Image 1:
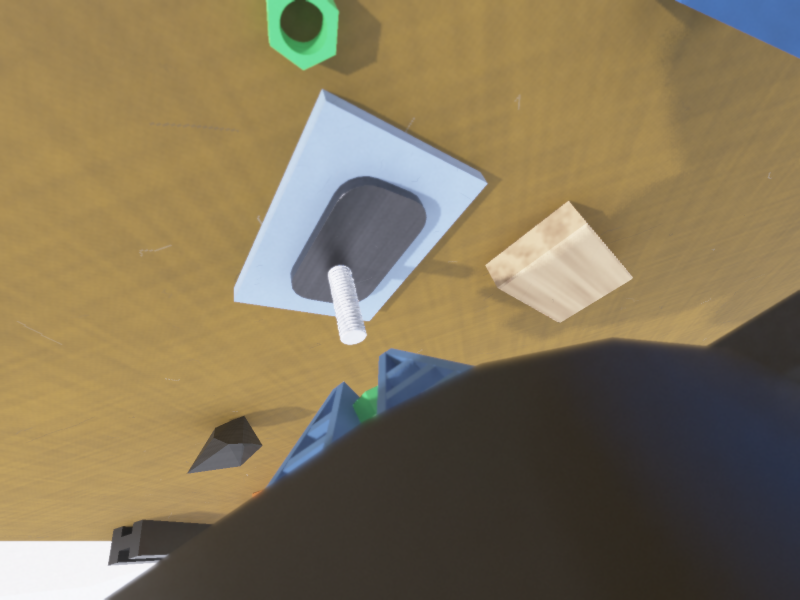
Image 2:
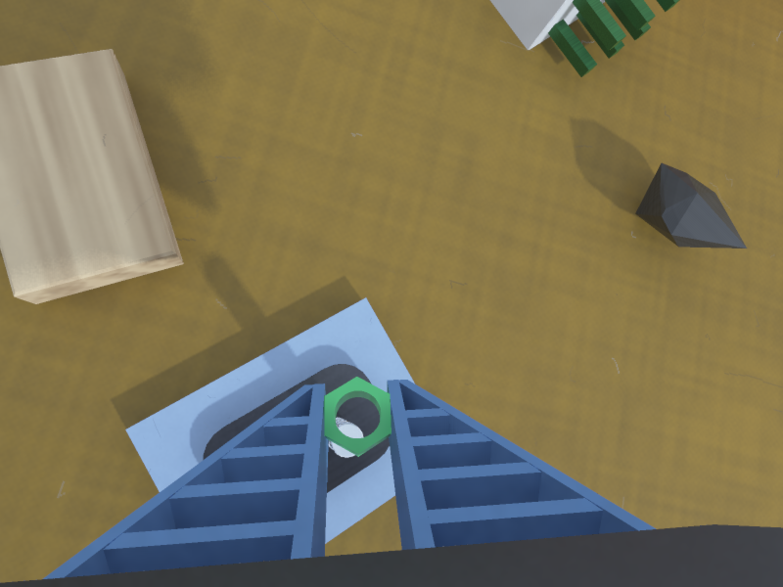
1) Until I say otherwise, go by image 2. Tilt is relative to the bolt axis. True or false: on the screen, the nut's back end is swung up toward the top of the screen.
True
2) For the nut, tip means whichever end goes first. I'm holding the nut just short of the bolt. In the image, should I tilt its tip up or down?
Up
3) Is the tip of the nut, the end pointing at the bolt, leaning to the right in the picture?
Yes
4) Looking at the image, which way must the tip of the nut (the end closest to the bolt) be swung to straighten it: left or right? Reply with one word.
left
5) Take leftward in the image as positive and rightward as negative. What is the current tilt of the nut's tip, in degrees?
-10°
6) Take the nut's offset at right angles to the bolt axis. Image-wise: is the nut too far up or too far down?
Too far up
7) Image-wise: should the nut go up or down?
Down
